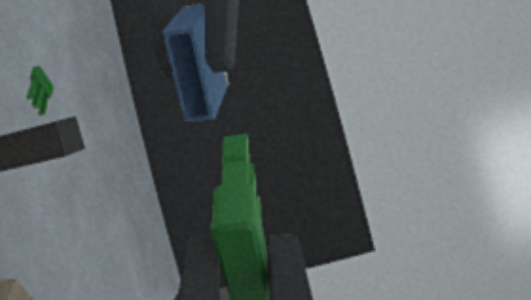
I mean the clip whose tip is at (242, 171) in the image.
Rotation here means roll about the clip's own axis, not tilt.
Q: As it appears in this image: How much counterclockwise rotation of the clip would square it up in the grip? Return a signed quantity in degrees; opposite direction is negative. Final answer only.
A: -9
